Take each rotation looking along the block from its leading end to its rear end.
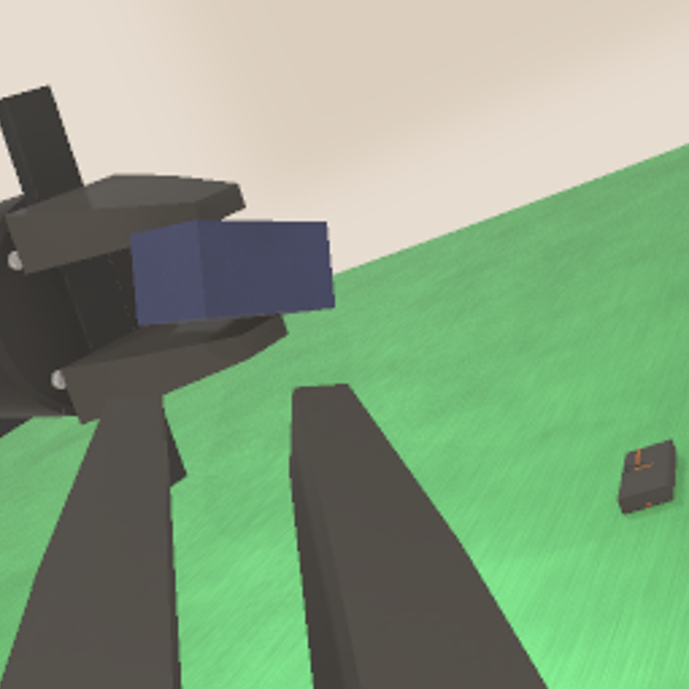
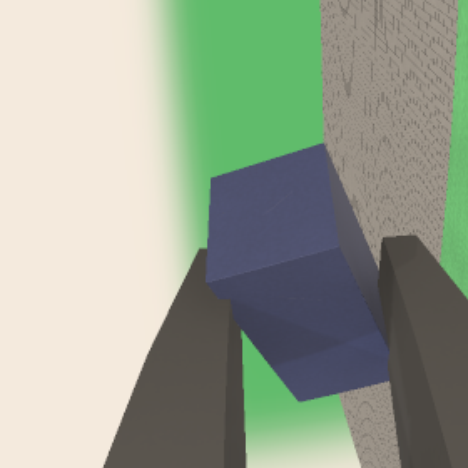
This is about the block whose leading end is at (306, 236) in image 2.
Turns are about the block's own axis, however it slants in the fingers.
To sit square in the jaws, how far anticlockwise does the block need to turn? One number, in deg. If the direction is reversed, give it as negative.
+18

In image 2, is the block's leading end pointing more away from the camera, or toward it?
away
